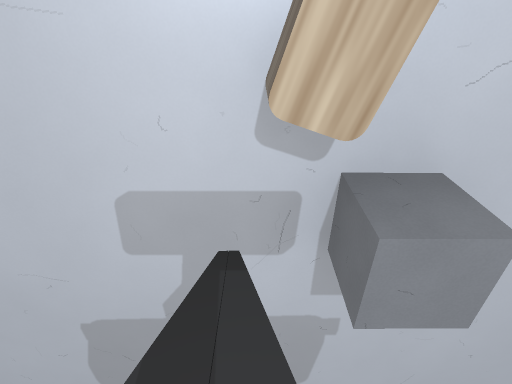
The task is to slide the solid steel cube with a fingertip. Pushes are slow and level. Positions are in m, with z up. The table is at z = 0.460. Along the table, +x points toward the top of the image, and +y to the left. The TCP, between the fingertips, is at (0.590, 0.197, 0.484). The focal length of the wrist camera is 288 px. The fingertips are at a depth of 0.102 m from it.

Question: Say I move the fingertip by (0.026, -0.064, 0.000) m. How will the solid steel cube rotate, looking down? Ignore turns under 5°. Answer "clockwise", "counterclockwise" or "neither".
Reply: clockwise

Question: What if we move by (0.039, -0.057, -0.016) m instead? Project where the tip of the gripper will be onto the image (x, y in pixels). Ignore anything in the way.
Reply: (401, 143)
